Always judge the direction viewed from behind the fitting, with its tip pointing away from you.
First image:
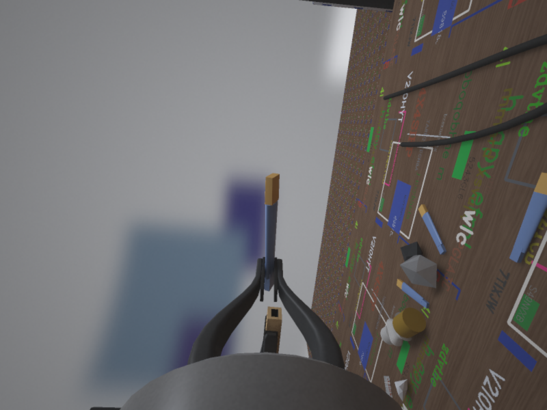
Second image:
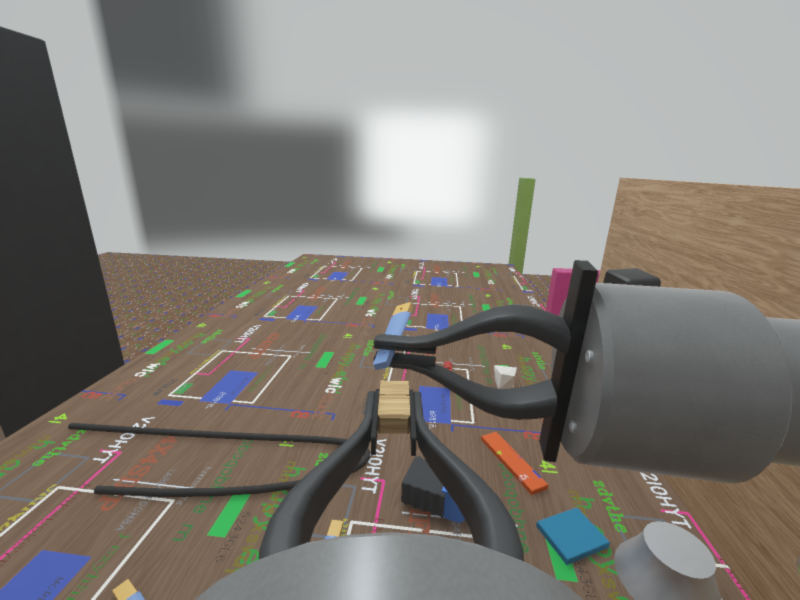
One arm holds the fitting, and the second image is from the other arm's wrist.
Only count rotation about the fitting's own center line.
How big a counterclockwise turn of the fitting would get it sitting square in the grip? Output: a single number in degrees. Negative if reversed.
+22
